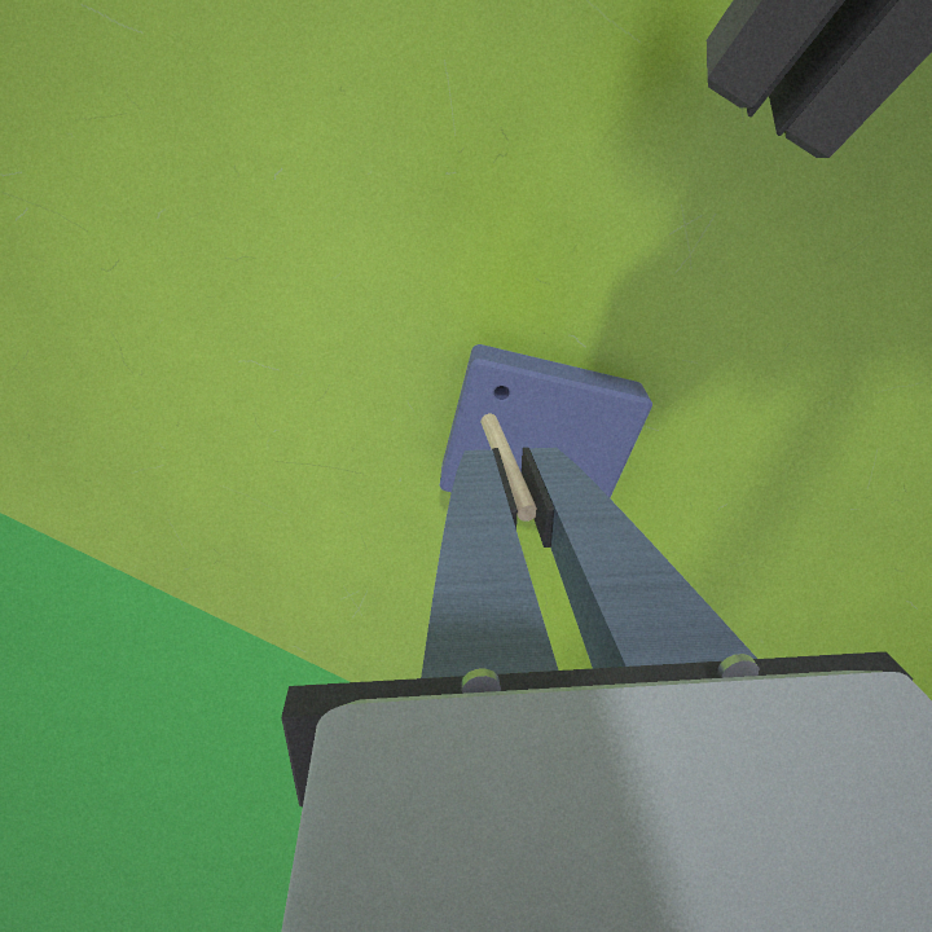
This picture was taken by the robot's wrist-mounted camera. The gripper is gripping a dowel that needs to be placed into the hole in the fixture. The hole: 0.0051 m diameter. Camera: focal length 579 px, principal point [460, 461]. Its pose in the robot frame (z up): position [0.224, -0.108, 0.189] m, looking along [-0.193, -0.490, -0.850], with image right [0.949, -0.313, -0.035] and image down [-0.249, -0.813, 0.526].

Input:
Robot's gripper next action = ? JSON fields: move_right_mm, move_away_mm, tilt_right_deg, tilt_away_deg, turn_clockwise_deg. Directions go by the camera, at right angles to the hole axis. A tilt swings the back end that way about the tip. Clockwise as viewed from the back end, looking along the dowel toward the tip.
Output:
{"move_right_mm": 4.3, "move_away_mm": 1.2, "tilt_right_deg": -12, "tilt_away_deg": -5, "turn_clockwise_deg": 0}
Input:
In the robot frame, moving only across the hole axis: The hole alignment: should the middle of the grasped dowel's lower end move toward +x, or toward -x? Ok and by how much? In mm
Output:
+x, 3.8 mm
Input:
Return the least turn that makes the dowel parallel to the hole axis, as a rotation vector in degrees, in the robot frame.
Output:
[-7, -10, 0]
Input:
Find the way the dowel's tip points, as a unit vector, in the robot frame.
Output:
[-0.18, 0.13, -0.98]
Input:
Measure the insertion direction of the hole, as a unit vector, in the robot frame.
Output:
[0.00, 0.00, -1.00]
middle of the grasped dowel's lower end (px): [489, 420]
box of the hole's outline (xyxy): [493, 386, 509, 400]
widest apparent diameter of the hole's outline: 16 px
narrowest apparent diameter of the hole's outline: 14 px
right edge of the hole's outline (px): [509, 393]
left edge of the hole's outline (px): [493, 393]
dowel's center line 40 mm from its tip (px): [524, 505]
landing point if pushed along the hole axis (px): [488, 390]
